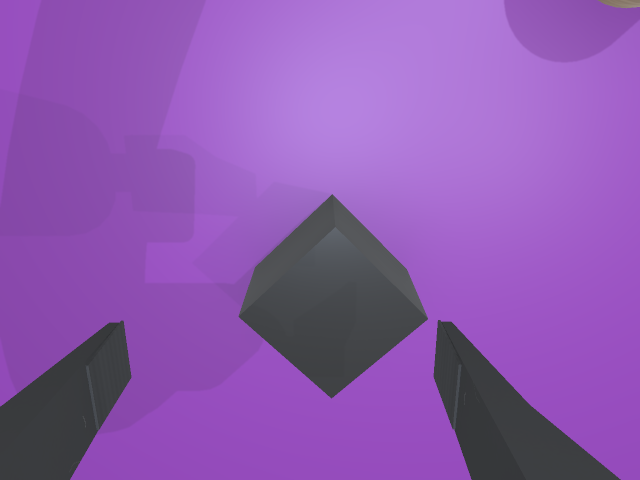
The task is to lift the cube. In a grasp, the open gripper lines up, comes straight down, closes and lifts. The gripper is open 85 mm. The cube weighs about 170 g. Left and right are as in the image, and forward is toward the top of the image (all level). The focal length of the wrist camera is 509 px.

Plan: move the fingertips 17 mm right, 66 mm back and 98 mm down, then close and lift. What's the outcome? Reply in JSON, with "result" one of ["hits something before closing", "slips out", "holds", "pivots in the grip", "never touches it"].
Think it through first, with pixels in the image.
Open fingertips: [248, 364] and [418, 364]
Their height above the table: 29 mm
Way in: clear.
The fingers overlap it by 28 mm from their tips.
They meet a corner or a slope.
That's too steep for friction to hold.
Answer: {"result": "slips out"}

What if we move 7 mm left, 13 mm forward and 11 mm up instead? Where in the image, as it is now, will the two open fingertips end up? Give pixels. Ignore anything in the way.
[77, 324] and [420, 323]

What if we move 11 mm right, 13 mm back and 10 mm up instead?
[160, 412] and [481, 412]

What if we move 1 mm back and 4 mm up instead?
[123, 361] and [438, 360]
